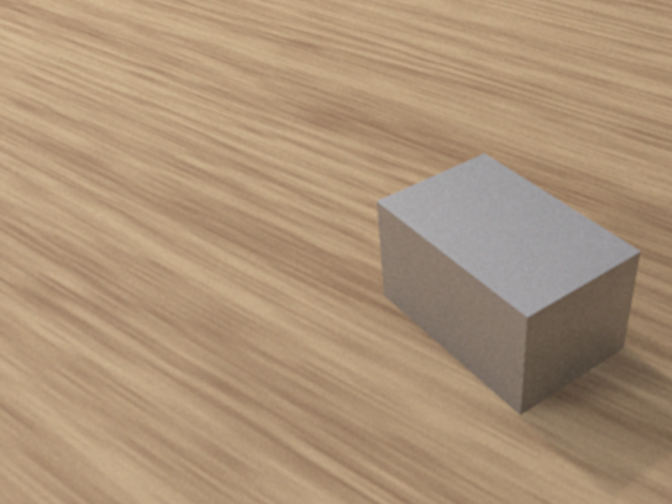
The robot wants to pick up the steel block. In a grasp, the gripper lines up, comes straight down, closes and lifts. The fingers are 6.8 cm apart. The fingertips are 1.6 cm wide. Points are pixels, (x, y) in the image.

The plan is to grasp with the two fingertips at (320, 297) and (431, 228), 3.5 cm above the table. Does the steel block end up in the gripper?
No
